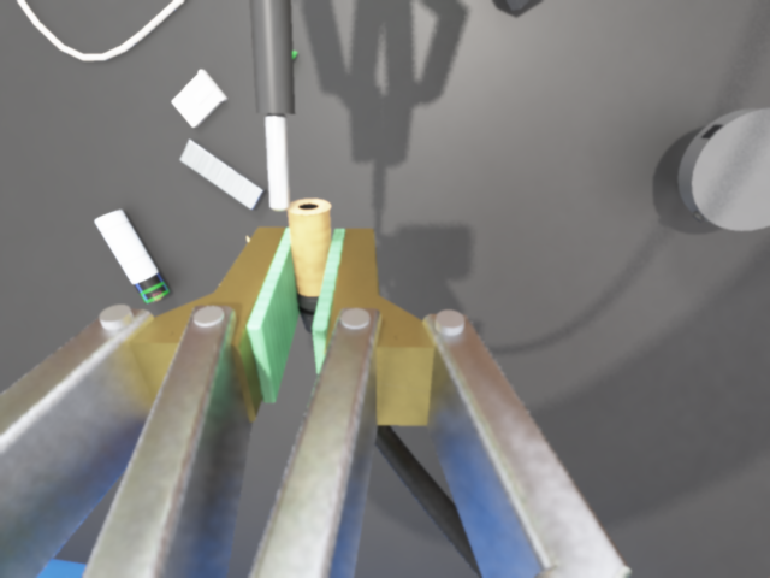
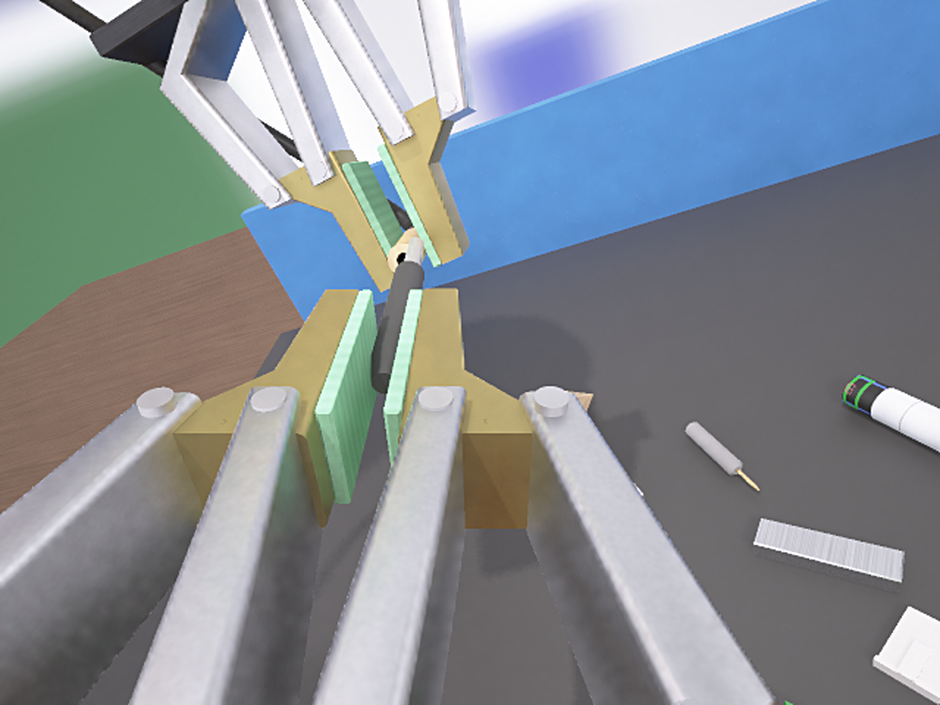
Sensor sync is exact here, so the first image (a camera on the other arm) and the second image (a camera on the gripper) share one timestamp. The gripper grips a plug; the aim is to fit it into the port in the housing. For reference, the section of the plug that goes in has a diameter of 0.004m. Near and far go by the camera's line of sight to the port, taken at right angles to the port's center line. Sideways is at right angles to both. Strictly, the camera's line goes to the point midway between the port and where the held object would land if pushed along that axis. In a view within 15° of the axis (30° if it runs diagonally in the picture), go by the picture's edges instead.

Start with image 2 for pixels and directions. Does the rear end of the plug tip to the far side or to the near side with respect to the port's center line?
Far side
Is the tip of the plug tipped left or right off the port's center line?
Left
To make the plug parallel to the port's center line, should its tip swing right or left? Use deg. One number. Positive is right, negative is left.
7.3
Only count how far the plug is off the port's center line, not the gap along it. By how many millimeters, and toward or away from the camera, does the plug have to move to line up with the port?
5.9 mm away from the camera.
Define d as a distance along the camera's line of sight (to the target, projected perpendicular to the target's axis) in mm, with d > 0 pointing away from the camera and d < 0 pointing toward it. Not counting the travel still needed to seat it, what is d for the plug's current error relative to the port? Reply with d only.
-5.9
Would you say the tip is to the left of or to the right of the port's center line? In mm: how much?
Right, 0.4 mm
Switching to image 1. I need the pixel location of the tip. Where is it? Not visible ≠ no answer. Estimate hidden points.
(280, 209)
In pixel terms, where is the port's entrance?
(308, 206)
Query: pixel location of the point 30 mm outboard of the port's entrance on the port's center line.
(295, 42)
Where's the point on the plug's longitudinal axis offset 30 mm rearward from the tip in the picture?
(272, 41)
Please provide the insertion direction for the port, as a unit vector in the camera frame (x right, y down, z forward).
[-0.01, 0.87, 0.50]
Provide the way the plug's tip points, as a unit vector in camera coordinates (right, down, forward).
[-0.03, 0.94, 0.35]
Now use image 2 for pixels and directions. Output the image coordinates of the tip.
(416, 243)
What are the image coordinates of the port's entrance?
(404, 260)
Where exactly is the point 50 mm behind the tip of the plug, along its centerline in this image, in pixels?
(391, 351)
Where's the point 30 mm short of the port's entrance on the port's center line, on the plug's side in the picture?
(380, 299)
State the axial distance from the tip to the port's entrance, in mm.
0.4 mm
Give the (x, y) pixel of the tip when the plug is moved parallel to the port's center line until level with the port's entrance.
(417, 243)
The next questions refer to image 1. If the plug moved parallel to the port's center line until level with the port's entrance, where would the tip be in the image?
(280, 211)
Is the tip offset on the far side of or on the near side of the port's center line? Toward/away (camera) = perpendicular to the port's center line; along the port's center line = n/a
Near side
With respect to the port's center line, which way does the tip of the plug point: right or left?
Left
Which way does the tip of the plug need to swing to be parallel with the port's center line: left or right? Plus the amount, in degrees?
Right, 3.2 degrees
